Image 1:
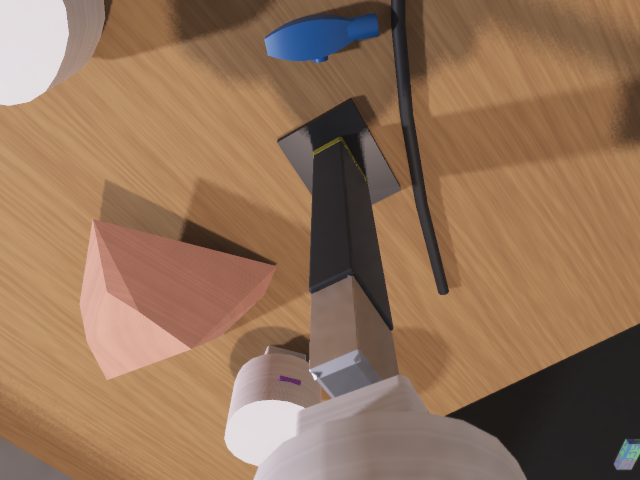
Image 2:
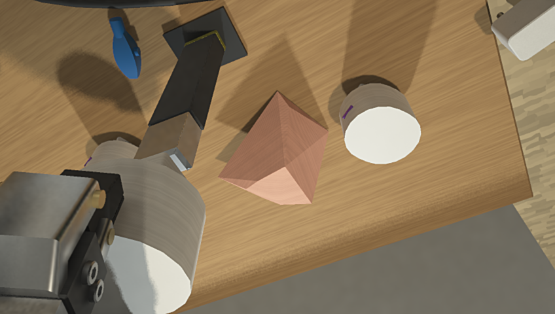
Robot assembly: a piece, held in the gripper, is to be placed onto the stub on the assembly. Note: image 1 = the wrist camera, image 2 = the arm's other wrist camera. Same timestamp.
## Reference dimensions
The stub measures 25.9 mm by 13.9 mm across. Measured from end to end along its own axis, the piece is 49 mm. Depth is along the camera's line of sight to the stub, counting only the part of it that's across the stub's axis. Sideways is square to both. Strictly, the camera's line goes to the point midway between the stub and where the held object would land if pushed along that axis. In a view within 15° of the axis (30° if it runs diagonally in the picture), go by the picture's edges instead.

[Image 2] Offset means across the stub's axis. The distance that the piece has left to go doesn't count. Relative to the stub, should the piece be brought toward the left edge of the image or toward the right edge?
It should be brought toward the right edge.
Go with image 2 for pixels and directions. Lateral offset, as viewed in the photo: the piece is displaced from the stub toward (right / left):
Left
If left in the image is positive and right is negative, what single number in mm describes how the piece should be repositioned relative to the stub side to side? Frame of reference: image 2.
-4.2 mm
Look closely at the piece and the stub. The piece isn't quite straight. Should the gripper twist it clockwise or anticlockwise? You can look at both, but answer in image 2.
anticlockwise
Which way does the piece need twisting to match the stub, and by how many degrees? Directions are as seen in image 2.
Counterclockwise, 2°
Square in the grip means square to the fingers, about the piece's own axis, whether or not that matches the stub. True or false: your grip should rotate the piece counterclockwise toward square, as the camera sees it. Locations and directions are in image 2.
False
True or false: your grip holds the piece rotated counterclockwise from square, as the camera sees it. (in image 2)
True
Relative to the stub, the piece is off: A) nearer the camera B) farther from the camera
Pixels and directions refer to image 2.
A
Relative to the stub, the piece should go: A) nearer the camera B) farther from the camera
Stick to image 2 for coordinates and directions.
B
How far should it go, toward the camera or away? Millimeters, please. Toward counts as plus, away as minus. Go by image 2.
-3.3 mm
